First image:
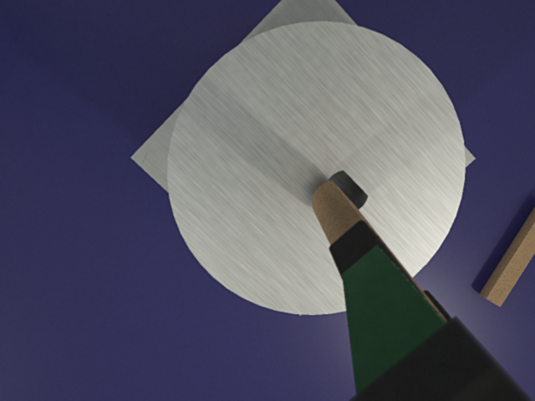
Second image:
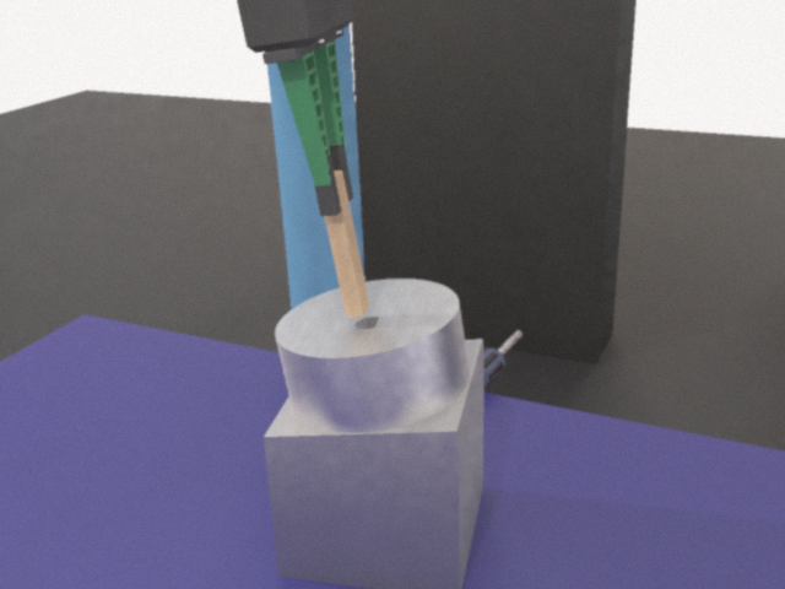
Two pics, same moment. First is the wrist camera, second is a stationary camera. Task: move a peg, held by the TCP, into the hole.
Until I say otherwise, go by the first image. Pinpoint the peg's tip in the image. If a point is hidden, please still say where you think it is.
(334, 201)
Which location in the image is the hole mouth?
(346, 192)
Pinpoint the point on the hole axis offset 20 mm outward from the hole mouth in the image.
(355, 204)
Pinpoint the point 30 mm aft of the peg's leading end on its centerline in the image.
(349, 225)
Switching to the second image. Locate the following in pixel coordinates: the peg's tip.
(359, 311)
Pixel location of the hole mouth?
(369, 322)
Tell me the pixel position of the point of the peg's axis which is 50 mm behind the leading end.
(344, 241)
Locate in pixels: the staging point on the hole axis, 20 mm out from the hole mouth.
(363, 295)
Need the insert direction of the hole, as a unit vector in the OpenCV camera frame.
[0.16, 0.91, 0.37]
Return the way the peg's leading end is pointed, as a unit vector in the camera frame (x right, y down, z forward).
[0.17, 0.90, 0.41]
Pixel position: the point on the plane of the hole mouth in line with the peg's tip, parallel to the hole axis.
(361, 321)
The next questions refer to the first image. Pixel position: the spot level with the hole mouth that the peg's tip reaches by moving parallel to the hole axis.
(331, 197)
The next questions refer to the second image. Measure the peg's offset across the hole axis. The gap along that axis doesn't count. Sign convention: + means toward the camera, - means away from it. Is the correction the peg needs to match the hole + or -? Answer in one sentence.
The correction is +.
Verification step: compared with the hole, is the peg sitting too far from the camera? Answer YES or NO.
YES
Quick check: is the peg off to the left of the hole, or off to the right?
It's off to the left.
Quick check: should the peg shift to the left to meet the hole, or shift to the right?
It should shift to the right.
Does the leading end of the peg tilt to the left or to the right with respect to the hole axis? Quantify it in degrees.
right, 1°
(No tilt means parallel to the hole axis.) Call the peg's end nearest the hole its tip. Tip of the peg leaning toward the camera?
No
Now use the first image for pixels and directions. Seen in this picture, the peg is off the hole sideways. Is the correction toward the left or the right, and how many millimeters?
Toward the right, 6.2 mm
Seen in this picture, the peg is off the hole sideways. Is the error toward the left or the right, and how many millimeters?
Toward the left, 6.2 mm
